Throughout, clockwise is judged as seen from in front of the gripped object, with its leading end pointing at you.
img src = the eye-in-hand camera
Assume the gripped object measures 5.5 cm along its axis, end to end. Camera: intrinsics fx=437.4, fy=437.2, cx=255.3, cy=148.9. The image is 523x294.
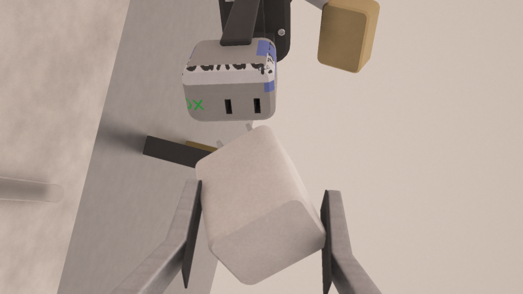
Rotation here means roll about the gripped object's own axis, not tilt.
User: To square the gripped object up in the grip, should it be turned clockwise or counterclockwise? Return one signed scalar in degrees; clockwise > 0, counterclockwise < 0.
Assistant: -31
